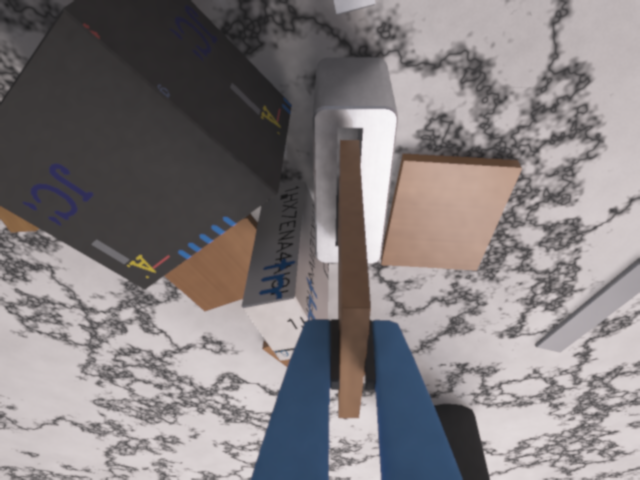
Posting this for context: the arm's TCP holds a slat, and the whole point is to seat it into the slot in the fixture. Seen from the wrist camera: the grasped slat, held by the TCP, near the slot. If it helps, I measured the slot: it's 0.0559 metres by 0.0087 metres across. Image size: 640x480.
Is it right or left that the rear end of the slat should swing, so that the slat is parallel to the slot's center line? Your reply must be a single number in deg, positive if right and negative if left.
0
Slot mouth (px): [347, 194]
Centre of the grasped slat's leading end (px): [347, 203]
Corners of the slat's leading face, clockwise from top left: [339, 139], [359, 139], [353, 254], [337, 254]
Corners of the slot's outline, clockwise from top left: [337, 127], [363, 127], [355, 246], [335, 246]
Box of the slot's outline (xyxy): [335, 127, 363, 246]
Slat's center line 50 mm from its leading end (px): [350, 312]
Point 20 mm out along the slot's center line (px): [348, 229]
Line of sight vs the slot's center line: 38°
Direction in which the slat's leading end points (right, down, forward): [0.03, -0.69, 0.72]
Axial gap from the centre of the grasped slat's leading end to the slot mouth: 5.6 mm
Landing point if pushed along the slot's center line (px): [346, 194]
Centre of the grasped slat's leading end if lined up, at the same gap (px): [347, 203]
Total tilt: 0°
